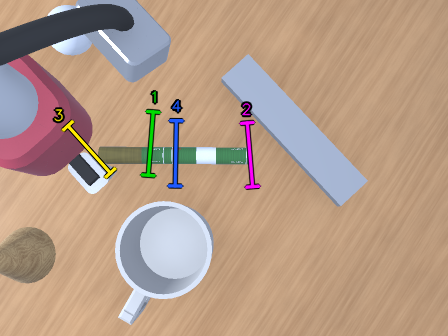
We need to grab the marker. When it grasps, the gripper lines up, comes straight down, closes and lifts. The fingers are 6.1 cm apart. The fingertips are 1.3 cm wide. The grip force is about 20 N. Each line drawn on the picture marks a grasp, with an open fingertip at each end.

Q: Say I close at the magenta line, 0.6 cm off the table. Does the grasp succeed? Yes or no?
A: Yes
